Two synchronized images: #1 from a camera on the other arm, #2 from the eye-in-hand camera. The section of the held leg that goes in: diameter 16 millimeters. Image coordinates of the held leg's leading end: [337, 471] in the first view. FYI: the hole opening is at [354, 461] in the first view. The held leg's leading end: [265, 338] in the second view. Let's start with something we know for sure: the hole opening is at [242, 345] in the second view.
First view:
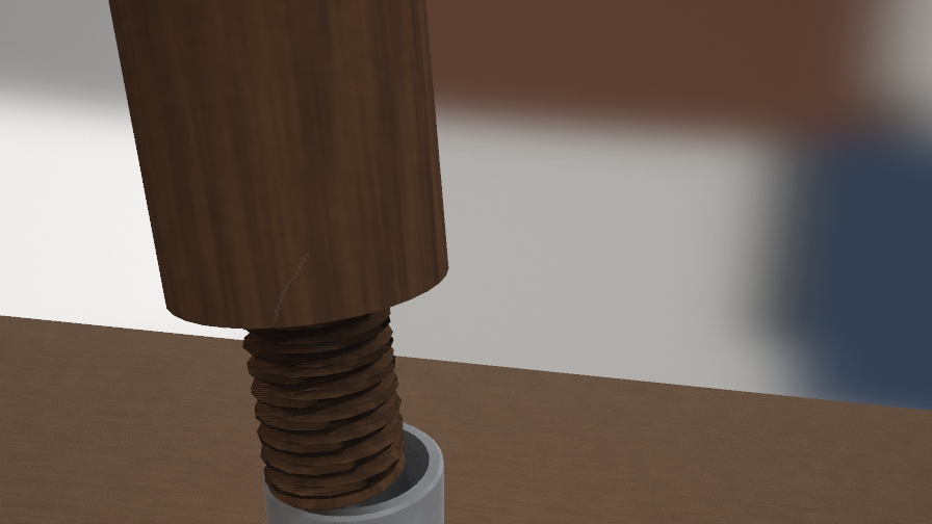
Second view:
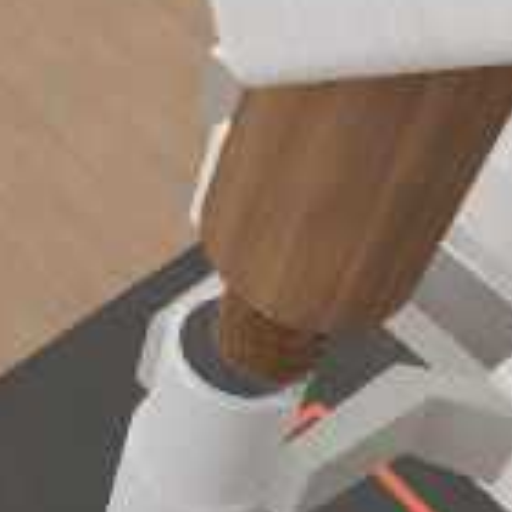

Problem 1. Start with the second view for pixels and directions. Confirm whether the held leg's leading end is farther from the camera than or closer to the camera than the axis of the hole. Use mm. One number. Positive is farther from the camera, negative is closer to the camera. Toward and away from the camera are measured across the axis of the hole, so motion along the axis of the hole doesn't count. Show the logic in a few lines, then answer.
The second view: tip at [265, 338], hole at [242, 345]
The first view: tip at [337, 471], hole at [354, 461]
Let g be the gap along the axis, d the offset away from the second view's camera, and s the offset to the right in the second view
s ≈ 2.8 mm
In the second view it looks 1.9 mm out along the axis: 0.64 g + 0.77 d - 0.01 s = 1.9
In the first view it looks -0.9 mm out along the axis: 0.84 g - 0.51 d - 0.19 s = -0.9
Solving: g = 0.7 mm, d = 1.9 mm
Final answer: 1.9
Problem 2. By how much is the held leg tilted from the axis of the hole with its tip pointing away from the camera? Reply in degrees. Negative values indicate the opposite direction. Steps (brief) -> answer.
Tip at [265, 338]
50 mm back along its center line: [377, 88]
If it were straight, that would be at [364, 64]
The difference has a component of 17.8 px closer to the camera
At about 5.55 px/mm, that's 17.8 / 5.55 = 3.2 mm
Its back end leans asin(3.2 / 50) = 4° that way, so its tip points farther from the camera
Final answer: 4
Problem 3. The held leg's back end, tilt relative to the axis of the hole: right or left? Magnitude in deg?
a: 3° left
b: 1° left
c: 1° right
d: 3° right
d
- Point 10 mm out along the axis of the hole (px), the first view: [350, 384]
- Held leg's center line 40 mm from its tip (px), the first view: [289, 111]
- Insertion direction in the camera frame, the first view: [0.00, 0.95, 0.31]
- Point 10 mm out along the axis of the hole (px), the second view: [258, 298]
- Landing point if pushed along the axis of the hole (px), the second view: [264, 342]
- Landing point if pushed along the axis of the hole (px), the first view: [337, 476]
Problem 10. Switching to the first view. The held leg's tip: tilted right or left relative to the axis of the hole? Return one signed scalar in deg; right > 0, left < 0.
4
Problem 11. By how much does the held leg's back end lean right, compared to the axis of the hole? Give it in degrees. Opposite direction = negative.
-4
